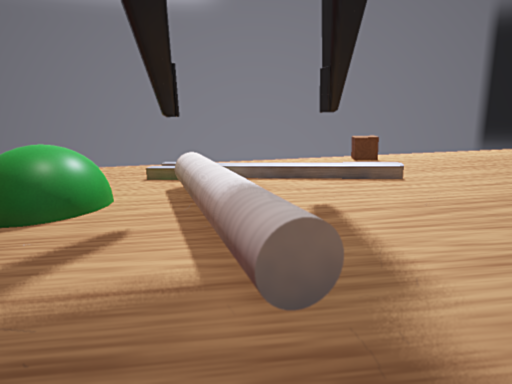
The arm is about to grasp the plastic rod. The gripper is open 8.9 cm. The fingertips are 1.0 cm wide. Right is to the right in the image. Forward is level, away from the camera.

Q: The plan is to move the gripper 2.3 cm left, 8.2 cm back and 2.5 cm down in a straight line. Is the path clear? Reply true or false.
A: true
